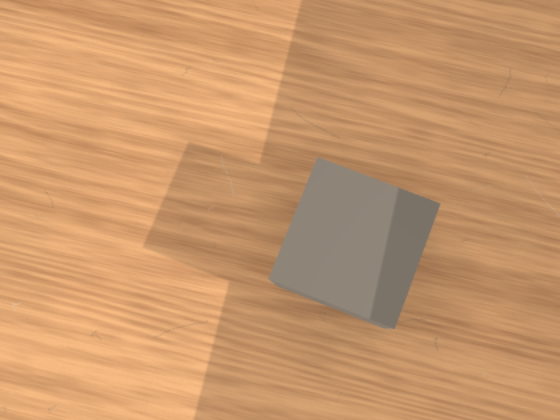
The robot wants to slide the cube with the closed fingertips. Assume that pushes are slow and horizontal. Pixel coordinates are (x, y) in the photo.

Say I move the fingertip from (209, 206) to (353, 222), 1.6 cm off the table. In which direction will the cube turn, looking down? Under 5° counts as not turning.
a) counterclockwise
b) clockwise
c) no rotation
b
